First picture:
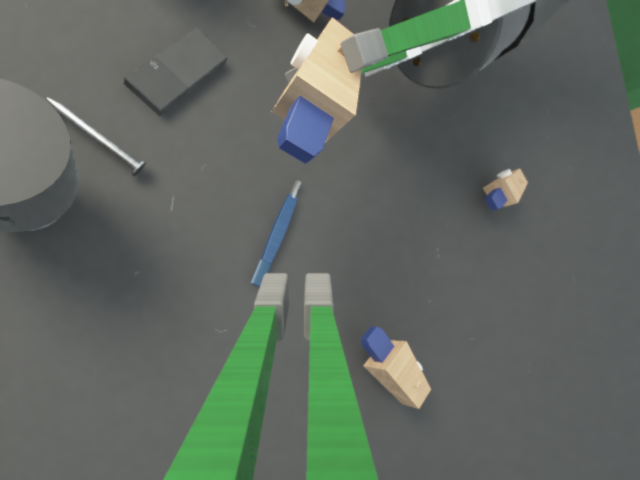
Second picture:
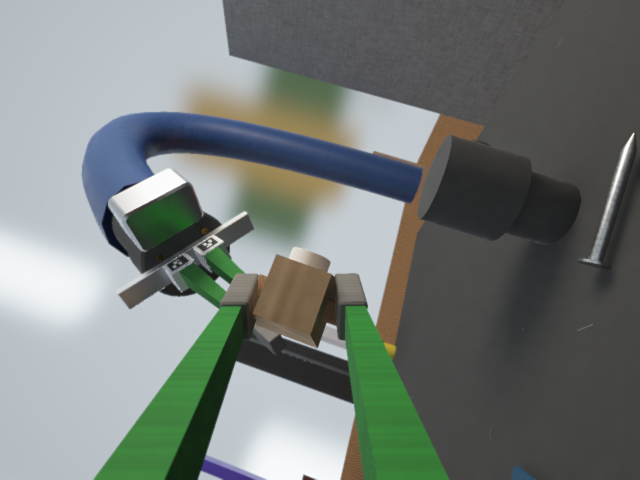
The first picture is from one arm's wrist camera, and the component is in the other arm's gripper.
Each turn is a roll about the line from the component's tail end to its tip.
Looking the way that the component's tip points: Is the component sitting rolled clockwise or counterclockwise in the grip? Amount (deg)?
20.1 degrees clockwise

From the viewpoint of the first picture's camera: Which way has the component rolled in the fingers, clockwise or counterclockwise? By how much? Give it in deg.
20.1 degrees counterclockwise

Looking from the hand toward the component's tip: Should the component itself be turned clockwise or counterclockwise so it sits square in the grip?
Counterclockwise

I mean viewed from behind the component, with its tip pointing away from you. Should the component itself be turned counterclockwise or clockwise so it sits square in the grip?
Counterclockwise
